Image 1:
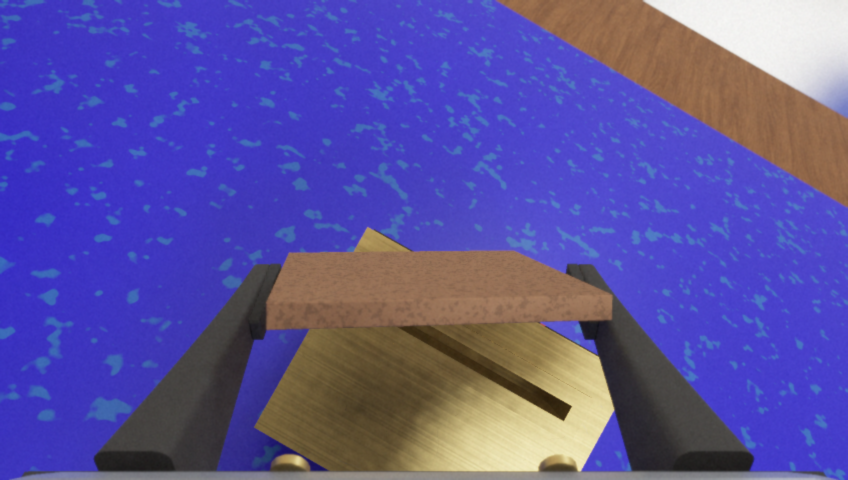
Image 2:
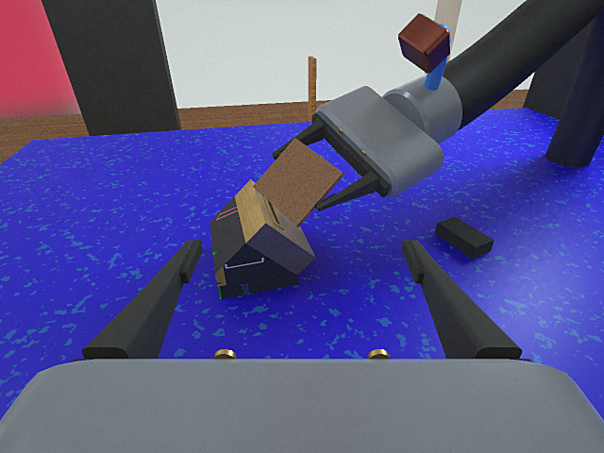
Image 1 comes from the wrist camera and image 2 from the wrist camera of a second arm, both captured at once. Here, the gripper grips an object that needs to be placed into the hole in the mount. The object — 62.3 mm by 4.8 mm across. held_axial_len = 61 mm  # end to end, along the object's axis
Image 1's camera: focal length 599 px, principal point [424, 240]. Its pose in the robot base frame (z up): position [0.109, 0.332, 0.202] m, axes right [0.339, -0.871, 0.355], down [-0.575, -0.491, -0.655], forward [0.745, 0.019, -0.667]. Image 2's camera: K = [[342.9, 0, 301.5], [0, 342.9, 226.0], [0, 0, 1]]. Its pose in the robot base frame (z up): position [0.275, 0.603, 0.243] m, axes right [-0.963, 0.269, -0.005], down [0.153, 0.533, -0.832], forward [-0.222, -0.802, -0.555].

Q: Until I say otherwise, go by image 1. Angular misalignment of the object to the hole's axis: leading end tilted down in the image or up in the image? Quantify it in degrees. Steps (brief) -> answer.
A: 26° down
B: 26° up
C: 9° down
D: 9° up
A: Leading end at [404, 259]
50 mm back along its center line: [436, 298]
If it were straight, that would be at [395, 259]
The difference has a component of 39.5 px down in the image
At about 5.16 px/mm, that's 39.5 / 5.16 = 7.7 mm
Its back end leans asin(7.7 / 50) = 9° that way, so its leading end points up in the image
Answer: D
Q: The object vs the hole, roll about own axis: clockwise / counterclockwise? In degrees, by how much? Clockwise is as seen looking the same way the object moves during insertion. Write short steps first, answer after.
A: Across its leading end, its midline runs from [289, 261] to [512, 258]
Matched to the hole, that would run from [303, 204] to [497, 311]
So it's rolled about 29° counterclockwise
Answer: Counterclockwise, 29°
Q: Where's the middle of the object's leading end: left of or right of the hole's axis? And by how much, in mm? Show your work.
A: Leading end at [404, 259], hole at [474, 361]
Gap along the axis ≈ 11.6 mm
Pushed straight in, it lands at [405, 259]
Its miss has a component of 69.0 px left
Scale that way ≈ 3.39 px/mm
Offset = 69.0 / 3.39 = 20.4 mm
Answer: Left, 20.4 mm
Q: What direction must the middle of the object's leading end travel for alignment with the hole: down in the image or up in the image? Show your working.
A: Leading end at [404, 259], hole at [474, 361]
Gap along the axis ≈ 11.6 mm
Pushed straight in, it lands at [405, 259]
Its miss has a component of 101.1 px up in the image
Scale that way ≈ 3.4 px/mm
Offset = 101.1 / 3.4 = 29.7 mm
Answer: Down
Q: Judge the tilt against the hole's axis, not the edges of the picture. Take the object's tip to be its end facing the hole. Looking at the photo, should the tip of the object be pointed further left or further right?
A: It should be pointed further right.
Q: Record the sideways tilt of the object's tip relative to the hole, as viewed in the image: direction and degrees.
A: Left, 9°
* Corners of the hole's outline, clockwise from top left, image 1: [386, 300], [572, 406], [563, 421], [377, 316]
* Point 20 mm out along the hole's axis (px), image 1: [481, 373]
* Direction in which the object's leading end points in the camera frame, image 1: [-0.16, -0.12, 0.98]
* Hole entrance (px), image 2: [271, 207]
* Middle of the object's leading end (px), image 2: [274, 206]
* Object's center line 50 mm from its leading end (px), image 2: [310, 164]
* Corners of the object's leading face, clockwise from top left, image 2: [252, 186], [254, 188], [298, 227], [296, 225]
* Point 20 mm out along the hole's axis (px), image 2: [284, 193]
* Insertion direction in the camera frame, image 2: [-0.70, 0.68, 0.22]
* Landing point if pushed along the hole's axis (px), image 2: [265, 215]
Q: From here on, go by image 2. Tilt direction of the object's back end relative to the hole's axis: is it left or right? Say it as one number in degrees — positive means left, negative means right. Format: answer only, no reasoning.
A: 3
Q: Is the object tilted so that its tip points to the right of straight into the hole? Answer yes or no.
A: yes
